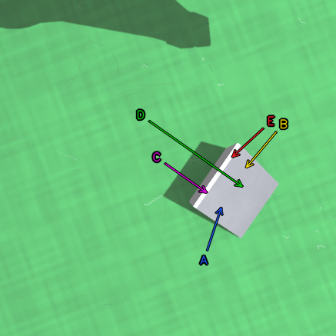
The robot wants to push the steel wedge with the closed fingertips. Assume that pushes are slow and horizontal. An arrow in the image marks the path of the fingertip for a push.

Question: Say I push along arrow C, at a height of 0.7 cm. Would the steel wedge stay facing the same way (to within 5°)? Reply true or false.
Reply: false
